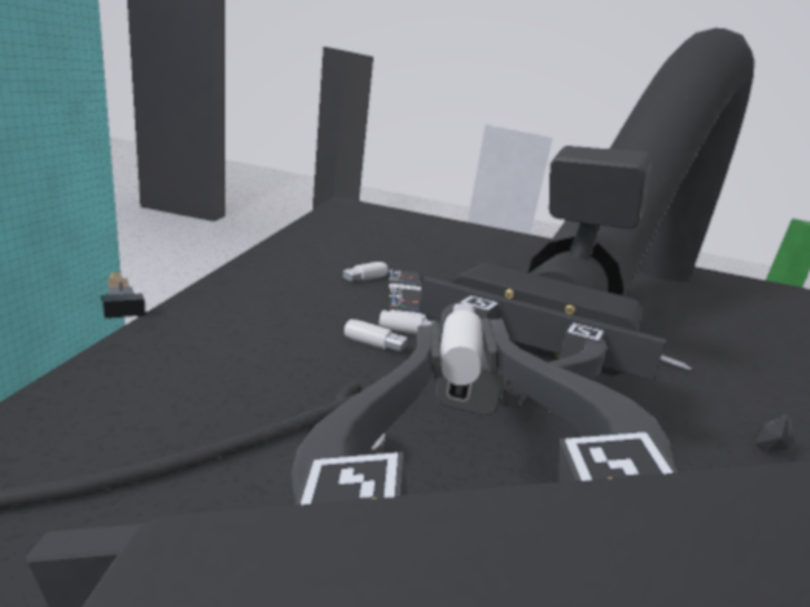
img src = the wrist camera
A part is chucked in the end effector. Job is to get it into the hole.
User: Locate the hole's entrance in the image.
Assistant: [459, 385]

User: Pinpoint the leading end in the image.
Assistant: [464, 318]

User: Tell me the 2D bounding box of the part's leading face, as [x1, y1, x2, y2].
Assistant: [453, 303, 474, 332]

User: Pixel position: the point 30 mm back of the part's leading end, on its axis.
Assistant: [461, 352]

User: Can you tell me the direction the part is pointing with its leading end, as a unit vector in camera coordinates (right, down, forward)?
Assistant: [0.03, -0.35, 0.94]

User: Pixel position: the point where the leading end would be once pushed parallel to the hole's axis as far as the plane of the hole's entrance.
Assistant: [467, 313]

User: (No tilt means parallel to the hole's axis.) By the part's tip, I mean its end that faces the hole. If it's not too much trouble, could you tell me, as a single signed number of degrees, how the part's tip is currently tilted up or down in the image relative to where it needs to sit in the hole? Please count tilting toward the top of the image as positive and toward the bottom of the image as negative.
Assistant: +3°

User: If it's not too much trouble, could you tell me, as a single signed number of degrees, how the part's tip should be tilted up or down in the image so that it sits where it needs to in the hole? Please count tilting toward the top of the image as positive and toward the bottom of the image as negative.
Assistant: -3°

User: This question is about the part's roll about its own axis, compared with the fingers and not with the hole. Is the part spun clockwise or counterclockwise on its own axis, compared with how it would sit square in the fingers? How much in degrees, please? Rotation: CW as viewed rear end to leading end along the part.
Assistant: 0°

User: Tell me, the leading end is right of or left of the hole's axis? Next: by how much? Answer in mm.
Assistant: right, 3.1 mm

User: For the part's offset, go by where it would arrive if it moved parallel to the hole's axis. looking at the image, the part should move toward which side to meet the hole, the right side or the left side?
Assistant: the left side

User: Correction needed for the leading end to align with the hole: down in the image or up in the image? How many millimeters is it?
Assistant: down, 27.8 mm

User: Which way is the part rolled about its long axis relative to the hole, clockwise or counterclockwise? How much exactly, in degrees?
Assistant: counterclockwise, 13°

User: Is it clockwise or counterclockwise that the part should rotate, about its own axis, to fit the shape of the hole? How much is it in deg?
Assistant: clockwise, 13°
